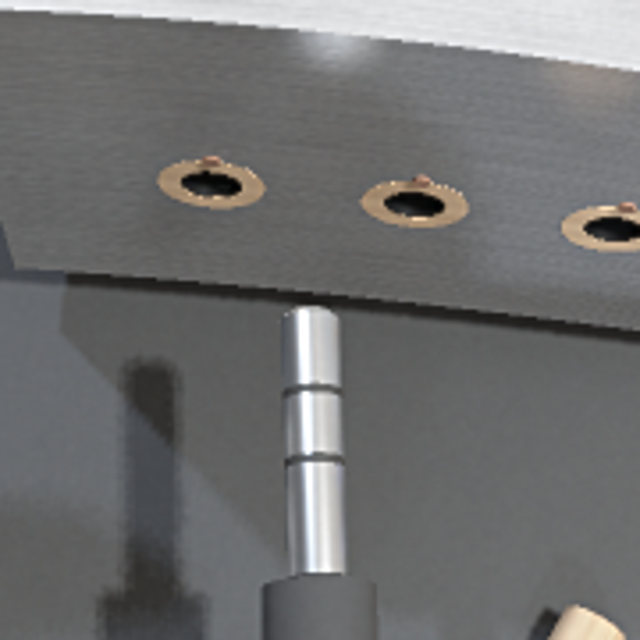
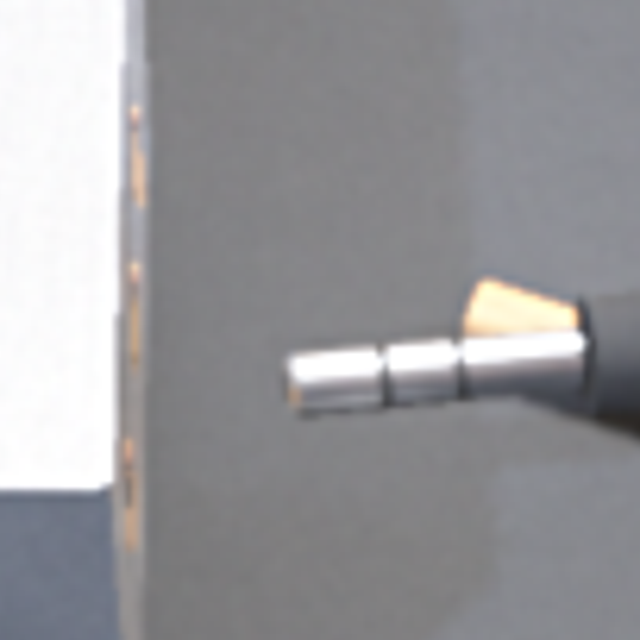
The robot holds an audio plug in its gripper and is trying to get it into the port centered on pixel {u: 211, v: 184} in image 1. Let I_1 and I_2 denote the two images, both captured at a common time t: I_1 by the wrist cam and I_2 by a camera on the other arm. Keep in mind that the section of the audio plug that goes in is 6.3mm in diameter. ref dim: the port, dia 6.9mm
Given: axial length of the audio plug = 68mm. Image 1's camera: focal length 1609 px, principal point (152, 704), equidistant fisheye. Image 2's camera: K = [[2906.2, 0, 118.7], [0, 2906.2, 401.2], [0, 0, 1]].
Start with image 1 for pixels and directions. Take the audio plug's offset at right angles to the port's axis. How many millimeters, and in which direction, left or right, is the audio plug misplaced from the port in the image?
11.9 mm, right
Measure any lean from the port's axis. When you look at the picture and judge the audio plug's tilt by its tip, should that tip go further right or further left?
The tip should go further right.
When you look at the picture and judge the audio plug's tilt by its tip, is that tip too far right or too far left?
The tip is too far left.
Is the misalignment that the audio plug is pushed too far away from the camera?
No
